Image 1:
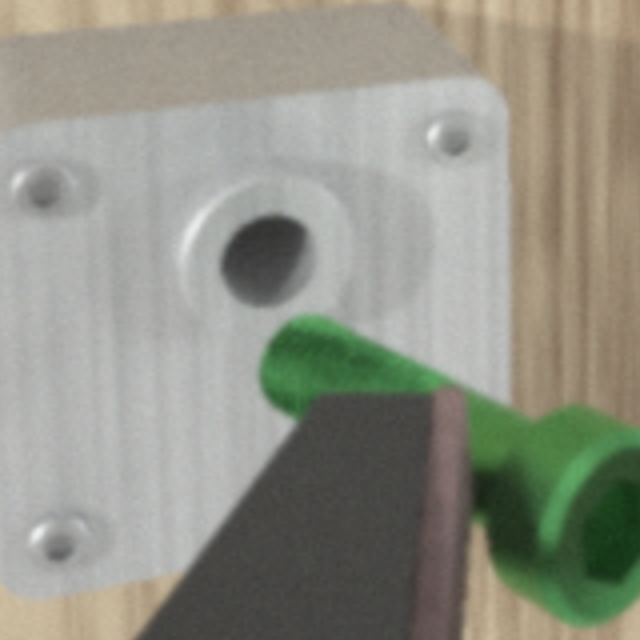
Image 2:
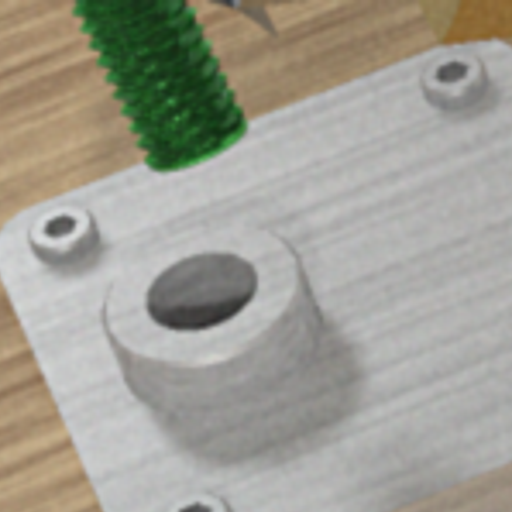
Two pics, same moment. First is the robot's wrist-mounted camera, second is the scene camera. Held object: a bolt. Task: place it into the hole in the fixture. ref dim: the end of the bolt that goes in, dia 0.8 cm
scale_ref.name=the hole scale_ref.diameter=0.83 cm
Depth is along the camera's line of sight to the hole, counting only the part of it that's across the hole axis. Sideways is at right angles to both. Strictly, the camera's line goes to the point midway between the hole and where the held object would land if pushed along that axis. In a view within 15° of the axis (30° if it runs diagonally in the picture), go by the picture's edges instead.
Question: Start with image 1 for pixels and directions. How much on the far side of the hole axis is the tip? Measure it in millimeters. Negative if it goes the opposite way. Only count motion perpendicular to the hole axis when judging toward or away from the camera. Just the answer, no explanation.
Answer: 3.4
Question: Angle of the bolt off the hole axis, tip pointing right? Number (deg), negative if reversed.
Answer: -22
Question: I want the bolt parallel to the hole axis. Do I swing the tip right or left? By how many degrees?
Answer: 22° right
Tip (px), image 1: (299, 361)
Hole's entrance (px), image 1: (269, 261)
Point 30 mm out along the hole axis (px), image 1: (346, 431)
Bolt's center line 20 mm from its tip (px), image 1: (455, 445)
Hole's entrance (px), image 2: (201, 291)
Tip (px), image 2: (200, 148)
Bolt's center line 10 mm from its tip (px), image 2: (137, 19)
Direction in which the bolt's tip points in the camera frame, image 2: [0.33, 0.81, 0.48]
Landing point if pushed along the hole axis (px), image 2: (246, 272)
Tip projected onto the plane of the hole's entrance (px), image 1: (272, 300)
